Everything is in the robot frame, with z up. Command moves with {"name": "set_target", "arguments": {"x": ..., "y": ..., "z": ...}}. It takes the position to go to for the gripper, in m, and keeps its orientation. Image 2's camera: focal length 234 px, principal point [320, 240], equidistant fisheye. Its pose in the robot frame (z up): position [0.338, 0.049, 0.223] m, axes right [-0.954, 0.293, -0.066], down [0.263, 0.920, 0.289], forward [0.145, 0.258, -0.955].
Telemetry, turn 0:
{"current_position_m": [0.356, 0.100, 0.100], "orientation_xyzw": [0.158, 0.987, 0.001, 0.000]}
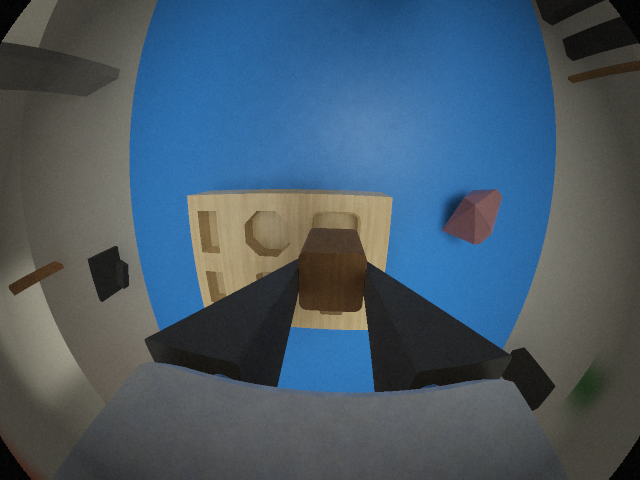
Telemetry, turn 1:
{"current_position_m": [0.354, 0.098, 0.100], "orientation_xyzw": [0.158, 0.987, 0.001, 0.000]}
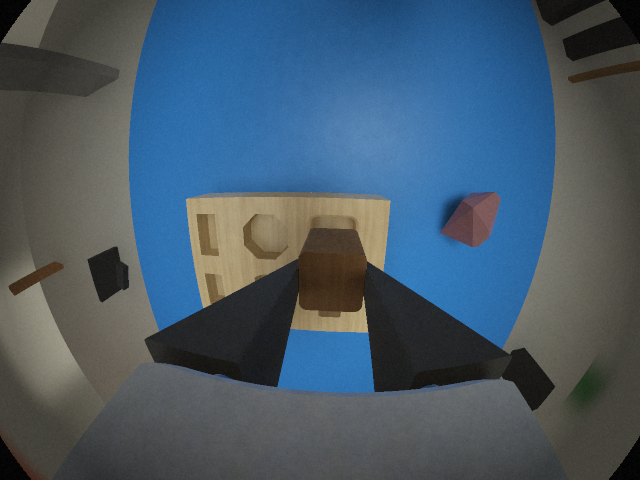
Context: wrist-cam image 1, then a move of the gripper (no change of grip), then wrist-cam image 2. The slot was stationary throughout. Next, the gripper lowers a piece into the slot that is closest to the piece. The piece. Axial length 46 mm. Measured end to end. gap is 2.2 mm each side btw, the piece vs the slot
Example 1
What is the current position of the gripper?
[0.354, 0.098, 0.100]
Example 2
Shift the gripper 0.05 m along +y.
{"name": "set_target", "arguments": {"x": 0.354, "y": 0.148, "z": 0.100}}
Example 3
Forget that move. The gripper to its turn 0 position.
{"name": "set_target", "arguments": {"x": 0.356, "y": 0.100, "z": 0.100}}
